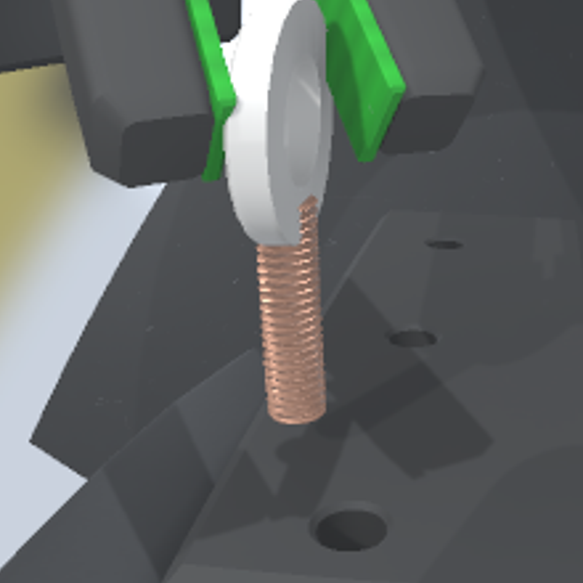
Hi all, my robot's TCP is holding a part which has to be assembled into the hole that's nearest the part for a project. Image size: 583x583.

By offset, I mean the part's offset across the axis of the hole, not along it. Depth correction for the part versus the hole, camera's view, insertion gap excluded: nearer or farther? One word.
nearer
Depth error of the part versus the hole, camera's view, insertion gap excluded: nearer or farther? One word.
farther
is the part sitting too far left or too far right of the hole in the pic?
too far left
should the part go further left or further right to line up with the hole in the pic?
further right
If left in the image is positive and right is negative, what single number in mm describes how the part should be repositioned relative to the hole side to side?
-2.8 mm
